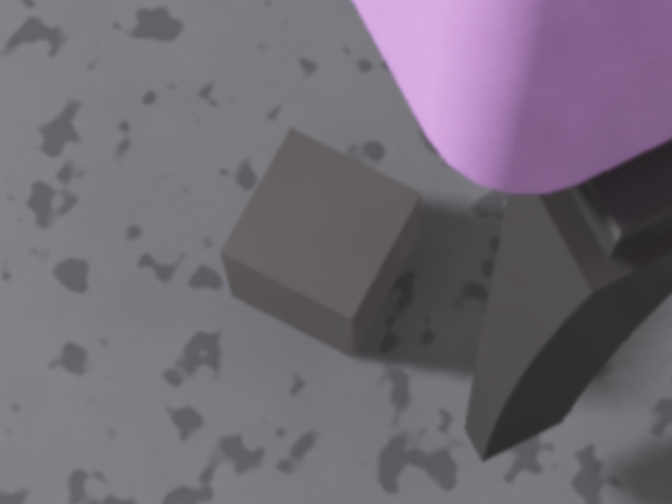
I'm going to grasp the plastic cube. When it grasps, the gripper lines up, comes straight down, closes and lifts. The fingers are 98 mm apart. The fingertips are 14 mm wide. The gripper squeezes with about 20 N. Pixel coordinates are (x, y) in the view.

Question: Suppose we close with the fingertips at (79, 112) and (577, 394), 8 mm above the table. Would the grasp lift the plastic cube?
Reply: Yes.
